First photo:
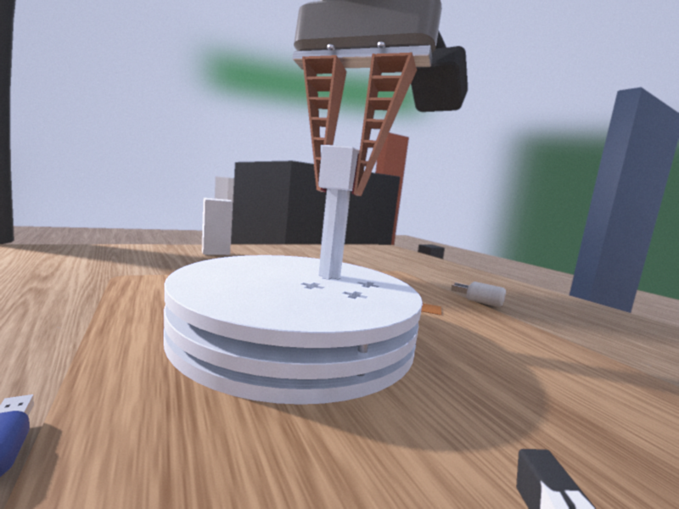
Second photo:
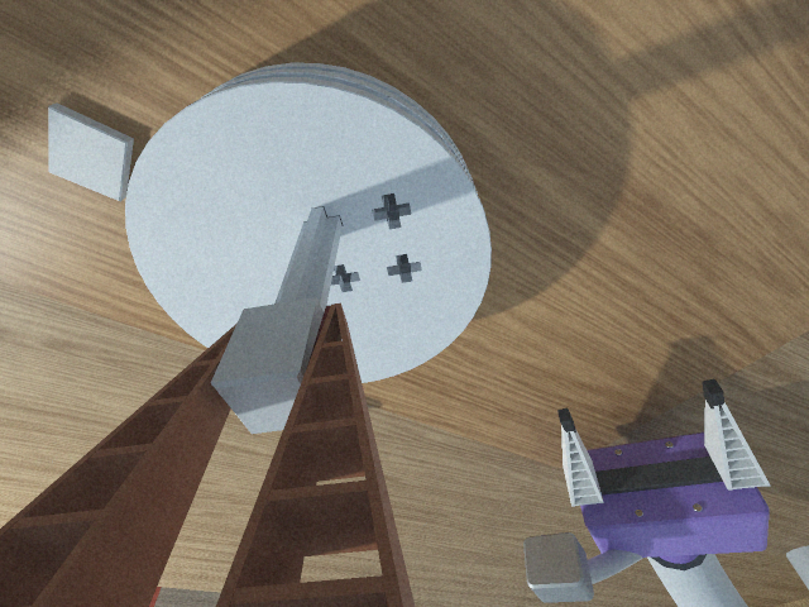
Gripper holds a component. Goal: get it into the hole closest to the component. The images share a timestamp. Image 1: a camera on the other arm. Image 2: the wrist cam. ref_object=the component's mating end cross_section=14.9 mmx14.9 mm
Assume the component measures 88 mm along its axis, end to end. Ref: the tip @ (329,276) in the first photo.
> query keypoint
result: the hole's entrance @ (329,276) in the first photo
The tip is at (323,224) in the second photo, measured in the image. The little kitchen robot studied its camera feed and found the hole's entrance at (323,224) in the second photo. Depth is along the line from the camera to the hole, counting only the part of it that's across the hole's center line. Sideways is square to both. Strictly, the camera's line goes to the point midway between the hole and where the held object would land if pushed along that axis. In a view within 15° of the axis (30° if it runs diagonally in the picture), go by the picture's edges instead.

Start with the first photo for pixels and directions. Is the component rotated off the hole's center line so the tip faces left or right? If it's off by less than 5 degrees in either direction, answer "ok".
ok

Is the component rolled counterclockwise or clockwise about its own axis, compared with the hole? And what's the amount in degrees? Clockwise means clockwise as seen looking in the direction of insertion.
0 degrees

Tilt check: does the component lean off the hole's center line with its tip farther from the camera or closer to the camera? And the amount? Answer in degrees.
0 degrees
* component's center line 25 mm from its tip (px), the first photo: (333,241)
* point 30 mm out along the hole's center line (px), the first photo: (334,235)
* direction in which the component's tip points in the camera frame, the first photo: [-0.11, 0.98, 0.18]
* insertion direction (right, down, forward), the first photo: [-0.10, 0.98, 0.18]
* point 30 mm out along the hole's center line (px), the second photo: (312,266)
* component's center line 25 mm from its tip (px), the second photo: (313,258)
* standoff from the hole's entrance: 0.2 mm
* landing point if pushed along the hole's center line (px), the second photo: (323,224)
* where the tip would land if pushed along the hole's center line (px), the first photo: (329,276)
